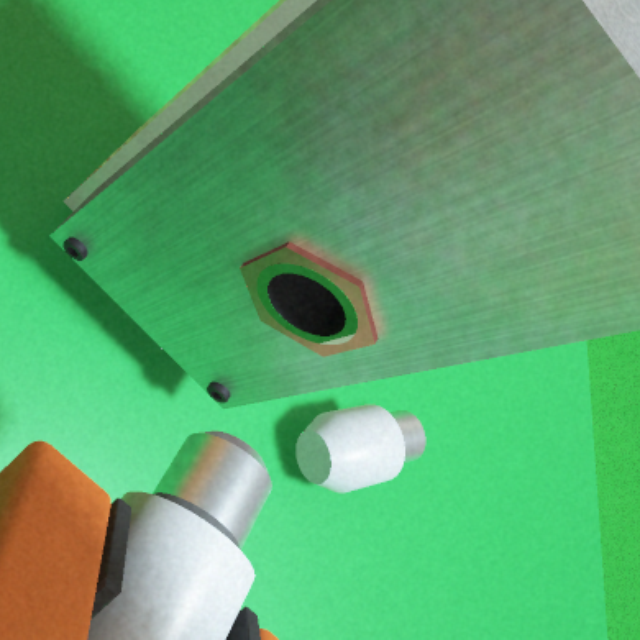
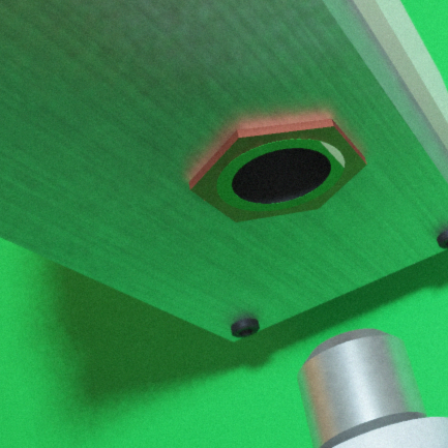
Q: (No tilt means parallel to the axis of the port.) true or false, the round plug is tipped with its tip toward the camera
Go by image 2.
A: false
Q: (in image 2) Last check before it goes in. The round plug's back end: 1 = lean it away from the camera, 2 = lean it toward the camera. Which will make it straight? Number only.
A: 1
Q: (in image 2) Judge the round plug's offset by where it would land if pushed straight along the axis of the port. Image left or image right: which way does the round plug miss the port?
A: Image right
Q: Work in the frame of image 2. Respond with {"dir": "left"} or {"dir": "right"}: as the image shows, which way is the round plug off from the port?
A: {"dir": "right"}
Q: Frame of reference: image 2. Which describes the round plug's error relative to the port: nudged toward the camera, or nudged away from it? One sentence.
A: It's nudged toward the camera.
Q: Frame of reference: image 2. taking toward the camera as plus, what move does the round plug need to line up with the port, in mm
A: -0.9 mm
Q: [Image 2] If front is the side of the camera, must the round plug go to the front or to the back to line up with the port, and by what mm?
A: To the back, 0.9 mm.
